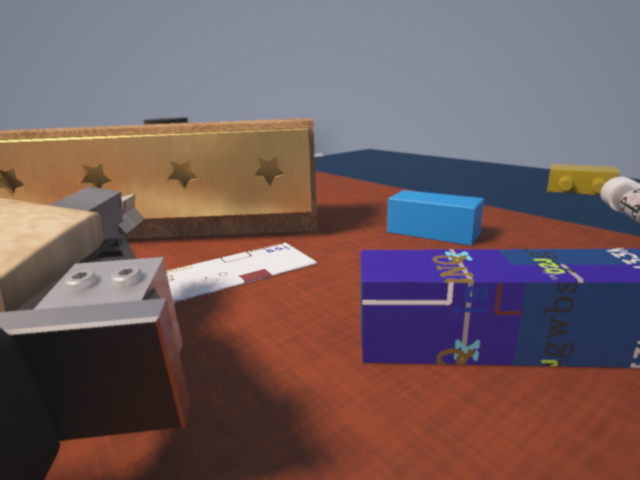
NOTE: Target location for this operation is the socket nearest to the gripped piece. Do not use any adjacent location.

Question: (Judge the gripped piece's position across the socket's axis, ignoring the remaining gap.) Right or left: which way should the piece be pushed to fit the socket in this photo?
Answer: It should be pushed to the right.
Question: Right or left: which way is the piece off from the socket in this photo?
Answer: It's off to the left.
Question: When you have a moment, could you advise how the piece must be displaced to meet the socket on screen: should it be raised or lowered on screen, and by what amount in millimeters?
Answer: Raised, 1.4 mm
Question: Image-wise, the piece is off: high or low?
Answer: Low
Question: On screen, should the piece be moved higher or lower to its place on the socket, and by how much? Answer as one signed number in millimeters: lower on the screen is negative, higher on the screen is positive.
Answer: +1.4 mm
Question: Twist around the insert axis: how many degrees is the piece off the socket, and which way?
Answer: 11°, clockwise
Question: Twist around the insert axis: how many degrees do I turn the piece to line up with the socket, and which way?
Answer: 11°, counterclockwise
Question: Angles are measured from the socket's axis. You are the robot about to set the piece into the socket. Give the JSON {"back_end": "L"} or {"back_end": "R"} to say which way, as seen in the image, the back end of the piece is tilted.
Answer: {"back_end": "L"}
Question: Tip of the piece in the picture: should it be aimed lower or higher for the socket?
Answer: lower
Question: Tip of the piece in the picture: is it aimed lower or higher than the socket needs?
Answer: higher
